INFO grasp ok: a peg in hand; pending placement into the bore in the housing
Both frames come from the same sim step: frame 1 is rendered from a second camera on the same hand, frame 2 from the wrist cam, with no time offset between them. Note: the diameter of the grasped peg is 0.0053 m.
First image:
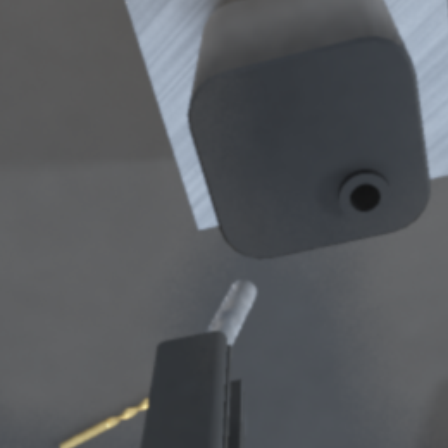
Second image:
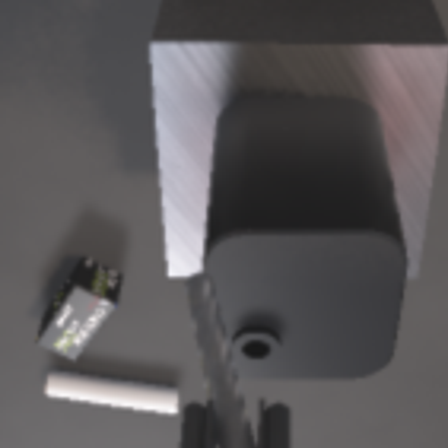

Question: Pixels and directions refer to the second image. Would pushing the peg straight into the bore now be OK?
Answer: Not yet. Tilt the peg's back end 11 degrees left and 9 degrees farther from the camera, pivoting on its tip. Shift the peg 12 mm right and 27 mm farther from the camera. Then guide it straight in.
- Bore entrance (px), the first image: (365,197)
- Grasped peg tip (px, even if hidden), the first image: (244,290)
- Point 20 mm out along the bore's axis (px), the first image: (376,246)
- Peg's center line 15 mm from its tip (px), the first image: (228,320)
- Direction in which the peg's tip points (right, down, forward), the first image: [0.20, -0.45, 0.87]
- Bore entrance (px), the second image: (256,349)
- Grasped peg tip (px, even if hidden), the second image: (198,281)
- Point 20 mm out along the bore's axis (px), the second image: (255,423)
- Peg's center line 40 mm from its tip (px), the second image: (233,431)
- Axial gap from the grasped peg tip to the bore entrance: 8 mm
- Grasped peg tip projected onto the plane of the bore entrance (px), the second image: (201,252)
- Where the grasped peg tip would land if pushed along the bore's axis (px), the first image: (244,269)
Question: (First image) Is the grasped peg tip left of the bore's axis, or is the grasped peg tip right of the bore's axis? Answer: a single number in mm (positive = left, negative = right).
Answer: 26
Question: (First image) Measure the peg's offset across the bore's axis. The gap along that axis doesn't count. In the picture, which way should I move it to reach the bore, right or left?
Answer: right
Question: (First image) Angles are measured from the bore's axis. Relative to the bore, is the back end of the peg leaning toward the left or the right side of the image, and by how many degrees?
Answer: Toward the left side, 10 degrees
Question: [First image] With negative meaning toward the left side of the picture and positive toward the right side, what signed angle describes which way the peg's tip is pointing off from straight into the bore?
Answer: +10°
